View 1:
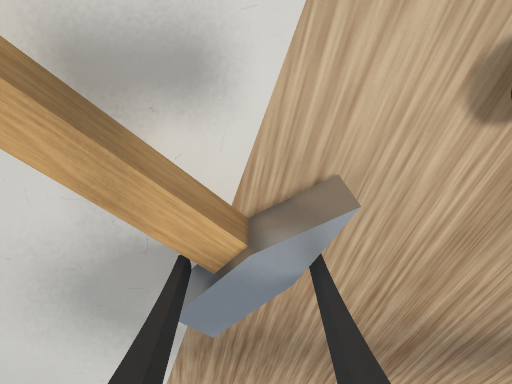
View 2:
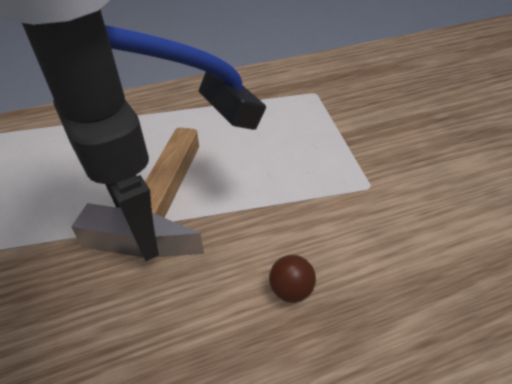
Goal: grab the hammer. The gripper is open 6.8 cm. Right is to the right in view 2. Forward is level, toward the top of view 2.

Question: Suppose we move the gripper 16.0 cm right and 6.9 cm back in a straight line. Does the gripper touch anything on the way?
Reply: Yes.
